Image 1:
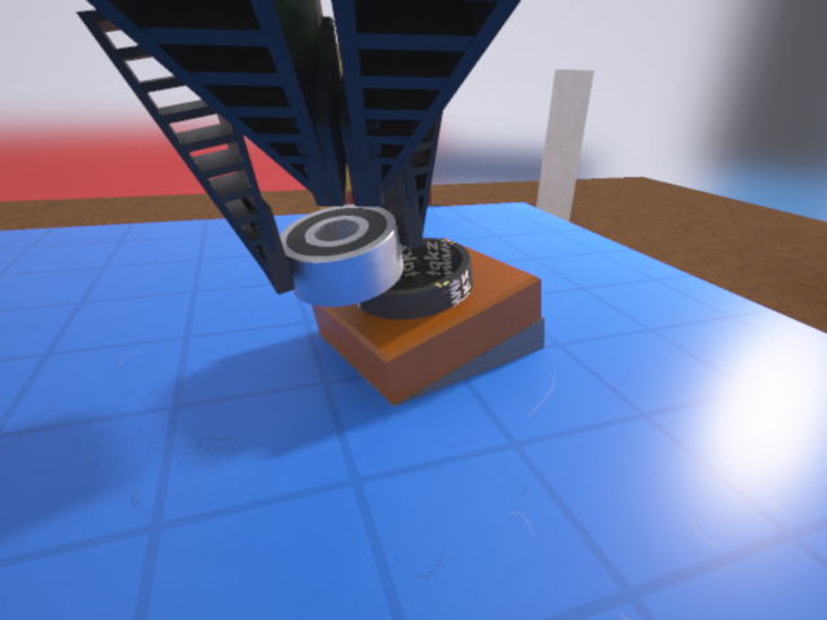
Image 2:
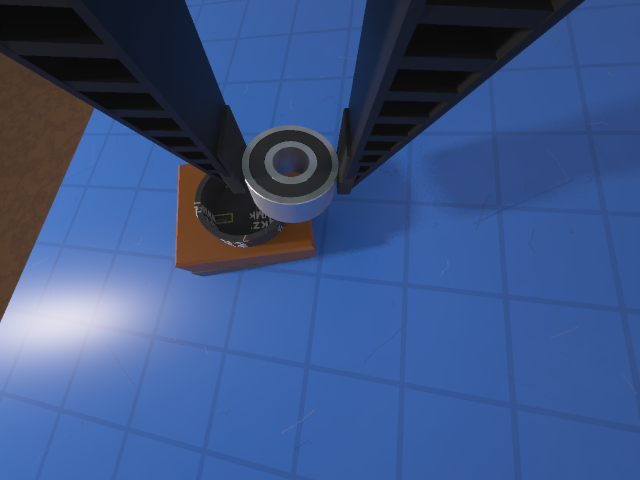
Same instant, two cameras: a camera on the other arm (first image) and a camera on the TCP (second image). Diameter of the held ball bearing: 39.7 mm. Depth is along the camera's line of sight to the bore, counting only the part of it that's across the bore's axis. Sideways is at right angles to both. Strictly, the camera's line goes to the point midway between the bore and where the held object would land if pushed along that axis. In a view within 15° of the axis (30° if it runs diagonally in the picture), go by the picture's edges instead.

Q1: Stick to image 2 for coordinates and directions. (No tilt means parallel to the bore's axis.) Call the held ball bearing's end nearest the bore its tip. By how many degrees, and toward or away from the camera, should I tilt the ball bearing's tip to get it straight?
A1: 4 degrees, away from the camera.

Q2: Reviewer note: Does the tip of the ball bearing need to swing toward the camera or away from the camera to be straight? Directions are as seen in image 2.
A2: The tip needs to swing 4° away from the camera.

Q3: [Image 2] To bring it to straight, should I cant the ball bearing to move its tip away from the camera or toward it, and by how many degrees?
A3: Tip away from the camera, 4°

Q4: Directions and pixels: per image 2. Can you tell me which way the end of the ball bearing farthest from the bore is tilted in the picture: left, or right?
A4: Right

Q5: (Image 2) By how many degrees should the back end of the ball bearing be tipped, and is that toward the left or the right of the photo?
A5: 3°, toward the left.

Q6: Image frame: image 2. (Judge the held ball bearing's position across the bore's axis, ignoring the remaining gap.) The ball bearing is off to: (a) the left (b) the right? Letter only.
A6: b

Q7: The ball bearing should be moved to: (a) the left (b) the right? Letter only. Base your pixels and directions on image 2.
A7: a
